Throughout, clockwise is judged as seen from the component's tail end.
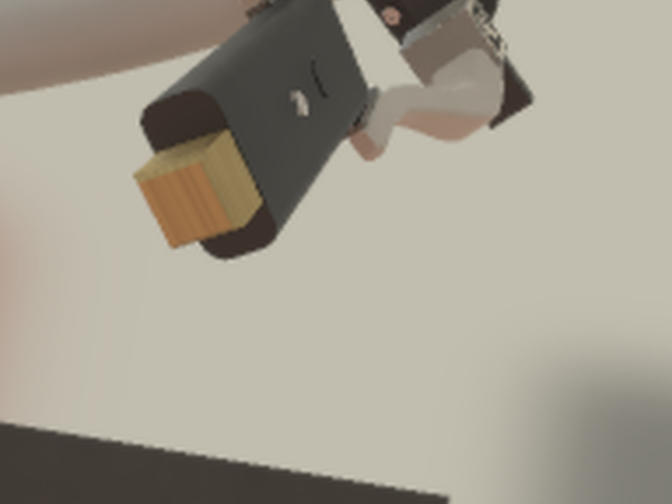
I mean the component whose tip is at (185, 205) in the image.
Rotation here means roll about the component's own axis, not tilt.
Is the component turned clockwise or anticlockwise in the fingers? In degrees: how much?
14 degrees anticlockwise
